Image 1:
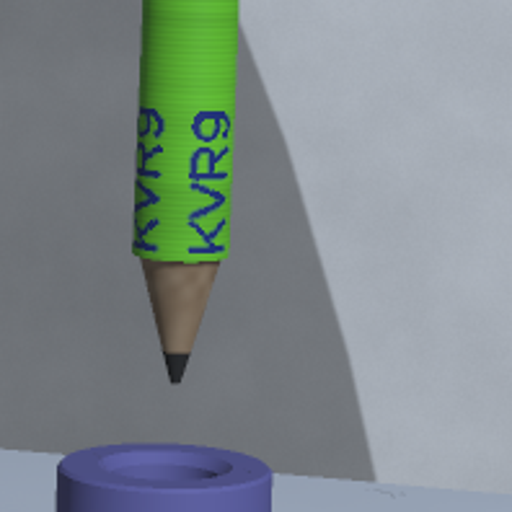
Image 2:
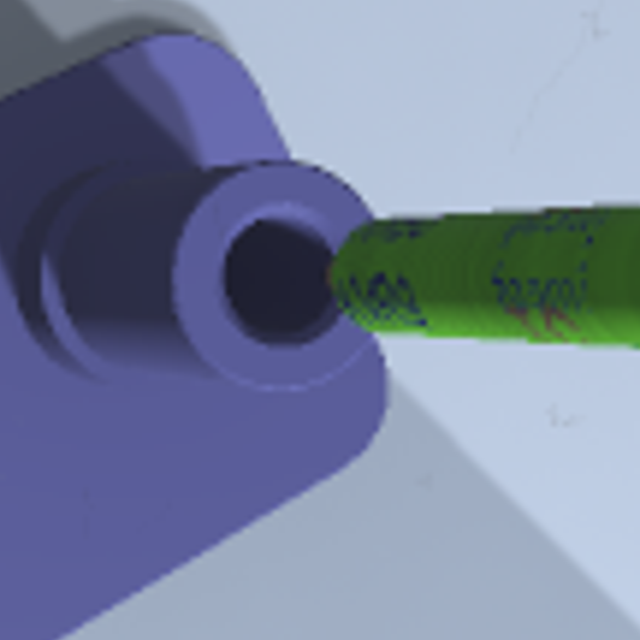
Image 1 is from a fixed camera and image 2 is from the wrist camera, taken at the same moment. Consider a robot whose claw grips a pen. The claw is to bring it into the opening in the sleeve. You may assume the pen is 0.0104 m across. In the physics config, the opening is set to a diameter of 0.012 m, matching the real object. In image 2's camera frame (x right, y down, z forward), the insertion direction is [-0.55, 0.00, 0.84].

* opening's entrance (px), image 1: (165, 465)
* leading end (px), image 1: (175, 383)
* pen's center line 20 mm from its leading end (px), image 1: (183, 194)
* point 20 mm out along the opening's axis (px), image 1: (173, 276)
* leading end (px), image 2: (326, 275)
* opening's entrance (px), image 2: (284, 275)
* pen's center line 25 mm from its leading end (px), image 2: (443, 275)
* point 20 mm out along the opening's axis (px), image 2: (369, 275)
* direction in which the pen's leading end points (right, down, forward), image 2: [-0.55, 0.00, 0.84]
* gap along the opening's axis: 9 mm
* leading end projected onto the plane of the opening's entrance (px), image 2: (291, 275)
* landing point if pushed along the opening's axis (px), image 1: (171, 465)
